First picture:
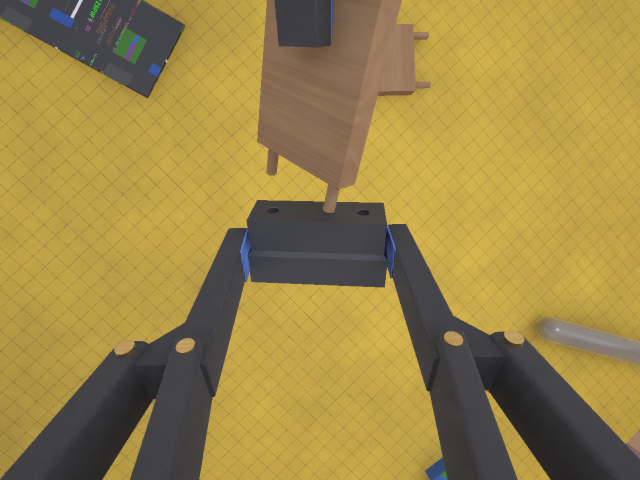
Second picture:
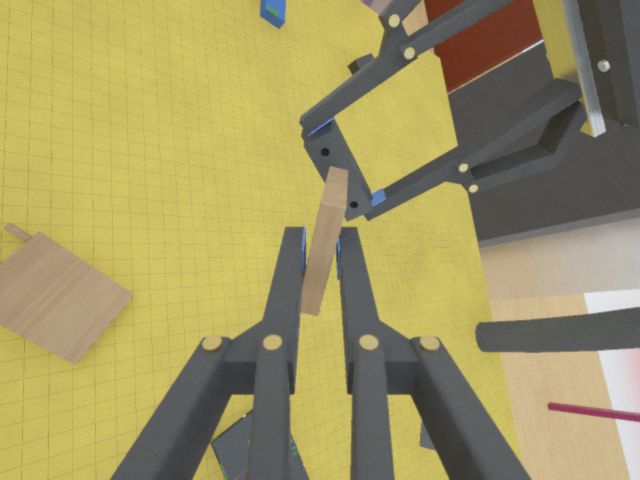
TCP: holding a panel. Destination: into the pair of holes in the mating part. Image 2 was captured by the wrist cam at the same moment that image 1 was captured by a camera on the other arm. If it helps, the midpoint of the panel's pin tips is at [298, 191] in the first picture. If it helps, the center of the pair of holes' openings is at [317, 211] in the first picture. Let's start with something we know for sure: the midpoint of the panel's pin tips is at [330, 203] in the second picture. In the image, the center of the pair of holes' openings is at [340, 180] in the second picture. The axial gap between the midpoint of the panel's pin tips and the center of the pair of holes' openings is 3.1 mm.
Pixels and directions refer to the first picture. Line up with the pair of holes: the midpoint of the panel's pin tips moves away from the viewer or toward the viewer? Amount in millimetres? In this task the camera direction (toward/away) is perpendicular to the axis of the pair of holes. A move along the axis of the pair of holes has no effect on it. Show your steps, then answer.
The first picture: tip at [298, 191], pair of holes at [317, 211]
The second picture: tip at [330, 203], pair of holes at [340, 180]
Let g be the gap along the axis, d the offset away from the first picture's camera, and s the offset to the right in the first picture
s ≈ -7.3 mm
In the first picture it looks 8.2 mm out along the axis: 0.88 g + 0.48 d + 0.02 s = 8.2
In the second picture it looks -6.7 mm across the axis (right is positive): -0.88 d - 0.48 s = -6.7
Solving: g = 3.2 mm, d = 11.6 mm
Answer: Toward, 11.6 mm
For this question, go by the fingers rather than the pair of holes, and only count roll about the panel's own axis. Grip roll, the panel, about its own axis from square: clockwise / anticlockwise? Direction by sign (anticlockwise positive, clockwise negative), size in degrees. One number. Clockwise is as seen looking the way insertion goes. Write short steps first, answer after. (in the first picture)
Across its tip, its midline runs from [268, 171] to [332, 213]
Square in the fingers, that would run from [261, 174] to [339, 210]
So it's rolled about 12° clockwise
Answer: -12
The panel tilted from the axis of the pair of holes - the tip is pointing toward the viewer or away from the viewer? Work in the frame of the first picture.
Away
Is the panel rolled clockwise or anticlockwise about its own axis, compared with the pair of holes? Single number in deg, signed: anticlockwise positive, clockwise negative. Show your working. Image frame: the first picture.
Across its tip, its midline runs from [268, 171] to [332, 213]
Matched to the pair of holes, that would run from [250, 182] to [345, 200]
So it's rolled about 40° clockwise
Answer: -40
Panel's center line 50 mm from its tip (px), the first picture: [319, 53]
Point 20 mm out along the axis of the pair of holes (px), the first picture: [316, 160]
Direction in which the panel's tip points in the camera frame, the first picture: [-0.17, 0.81, 0.57]
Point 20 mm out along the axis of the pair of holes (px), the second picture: [341, 196]
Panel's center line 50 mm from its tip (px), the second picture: [323, 239]
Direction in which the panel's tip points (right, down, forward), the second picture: [0.08, -0.40, 0.91]
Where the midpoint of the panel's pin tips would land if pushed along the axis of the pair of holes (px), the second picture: [330, 201]
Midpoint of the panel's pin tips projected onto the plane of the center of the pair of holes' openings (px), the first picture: [298, 198]
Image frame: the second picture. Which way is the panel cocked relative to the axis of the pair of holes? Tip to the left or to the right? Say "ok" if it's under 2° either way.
Right
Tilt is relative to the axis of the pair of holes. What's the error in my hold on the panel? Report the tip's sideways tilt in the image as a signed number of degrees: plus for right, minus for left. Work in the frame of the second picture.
4°
